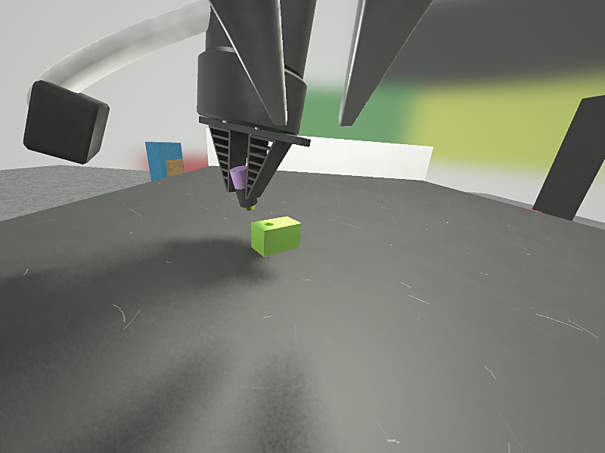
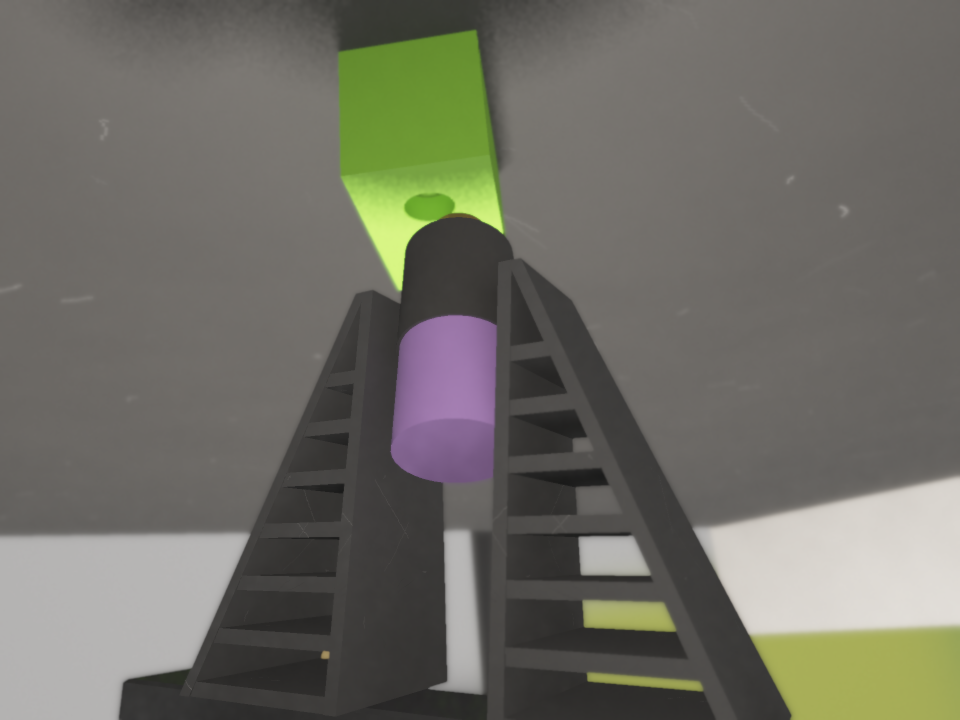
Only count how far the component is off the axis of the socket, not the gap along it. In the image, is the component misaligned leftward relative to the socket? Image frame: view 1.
Yes
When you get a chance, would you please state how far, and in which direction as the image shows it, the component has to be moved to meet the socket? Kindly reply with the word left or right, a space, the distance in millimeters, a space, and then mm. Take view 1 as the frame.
right 18.4 mm
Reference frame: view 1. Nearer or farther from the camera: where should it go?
farther
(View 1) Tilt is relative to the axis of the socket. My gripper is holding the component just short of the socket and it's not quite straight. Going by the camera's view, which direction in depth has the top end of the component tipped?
Toward the camera
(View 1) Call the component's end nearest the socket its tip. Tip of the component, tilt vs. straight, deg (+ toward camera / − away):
-11°
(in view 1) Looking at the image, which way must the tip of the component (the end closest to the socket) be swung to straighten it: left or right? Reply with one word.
left
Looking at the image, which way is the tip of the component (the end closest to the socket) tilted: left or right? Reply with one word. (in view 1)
right
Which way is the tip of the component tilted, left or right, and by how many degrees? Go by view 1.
Right, 14 degrees
